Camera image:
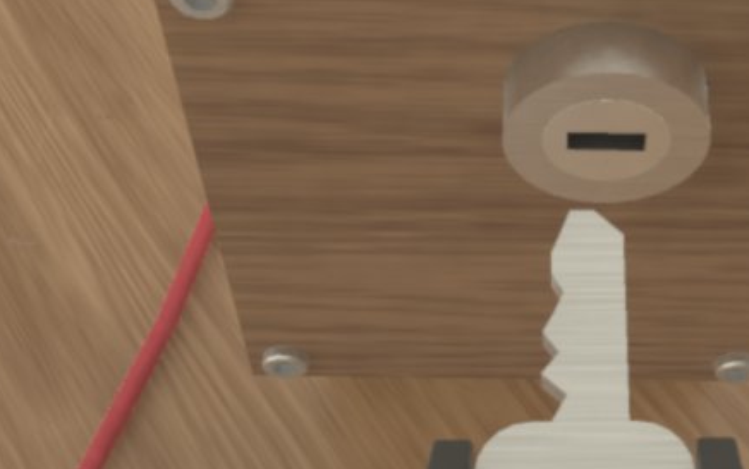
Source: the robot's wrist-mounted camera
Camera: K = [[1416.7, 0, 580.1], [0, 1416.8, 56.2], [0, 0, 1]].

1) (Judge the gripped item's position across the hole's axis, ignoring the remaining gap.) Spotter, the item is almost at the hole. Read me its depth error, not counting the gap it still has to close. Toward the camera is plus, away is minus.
+3 mm
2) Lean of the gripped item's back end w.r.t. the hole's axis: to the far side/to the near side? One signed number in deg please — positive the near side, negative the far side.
0
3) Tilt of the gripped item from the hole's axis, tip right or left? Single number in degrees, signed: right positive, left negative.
0
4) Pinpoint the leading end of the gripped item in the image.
(582,218)
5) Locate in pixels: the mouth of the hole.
(606,141)
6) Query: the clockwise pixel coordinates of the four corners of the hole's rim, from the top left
(567,131), (646,133), (644,150), (566,149)
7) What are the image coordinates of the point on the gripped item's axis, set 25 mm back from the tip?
(584,443)
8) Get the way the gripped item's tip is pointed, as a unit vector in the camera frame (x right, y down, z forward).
[-0.01, -0.74, 0.67]
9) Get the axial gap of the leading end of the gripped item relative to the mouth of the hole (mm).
13 mm
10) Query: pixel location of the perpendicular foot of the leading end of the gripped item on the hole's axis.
(608,235)
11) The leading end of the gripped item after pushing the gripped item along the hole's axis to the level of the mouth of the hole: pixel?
(581,123)
